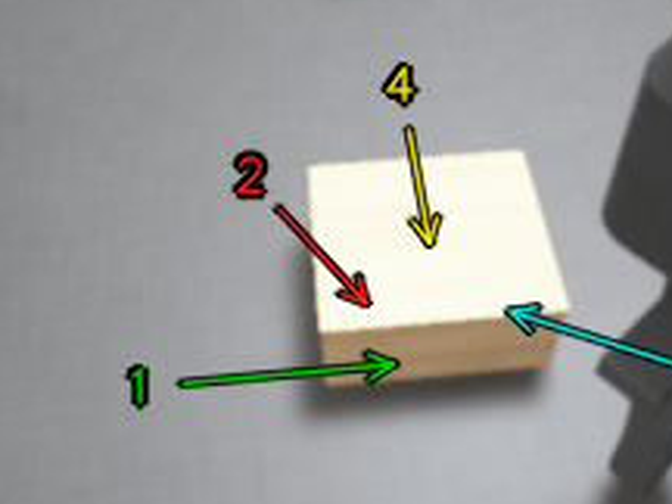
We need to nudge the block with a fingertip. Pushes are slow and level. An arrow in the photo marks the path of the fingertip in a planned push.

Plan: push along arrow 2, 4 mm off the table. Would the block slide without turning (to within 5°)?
No.
